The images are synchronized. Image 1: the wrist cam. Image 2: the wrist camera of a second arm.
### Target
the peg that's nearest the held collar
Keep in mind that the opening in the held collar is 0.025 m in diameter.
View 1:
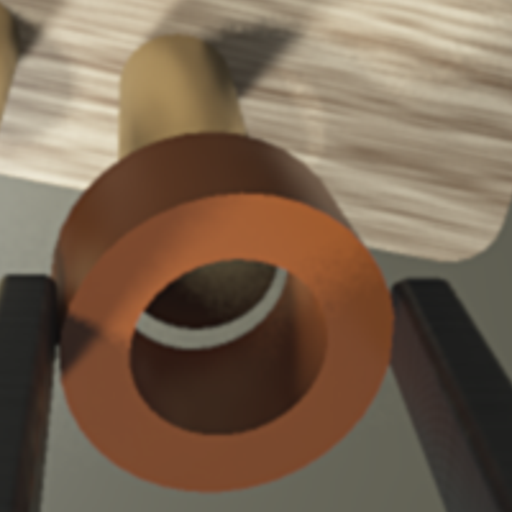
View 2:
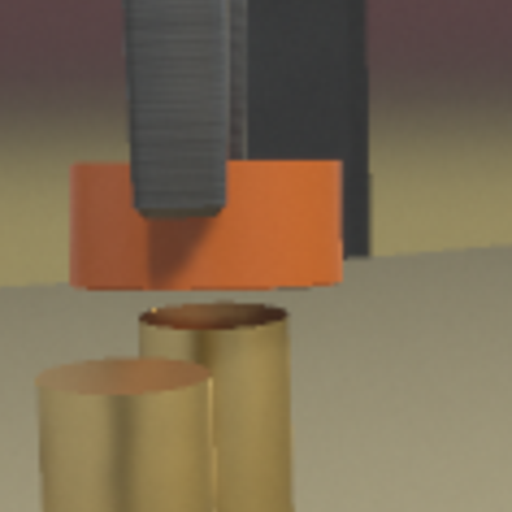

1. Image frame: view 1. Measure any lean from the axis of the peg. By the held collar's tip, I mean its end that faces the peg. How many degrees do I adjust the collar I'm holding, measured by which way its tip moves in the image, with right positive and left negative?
7°
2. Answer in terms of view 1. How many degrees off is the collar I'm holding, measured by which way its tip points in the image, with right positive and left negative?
-7°
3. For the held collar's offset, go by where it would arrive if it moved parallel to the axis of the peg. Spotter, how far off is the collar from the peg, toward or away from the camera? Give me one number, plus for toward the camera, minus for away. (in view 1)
+1 mm
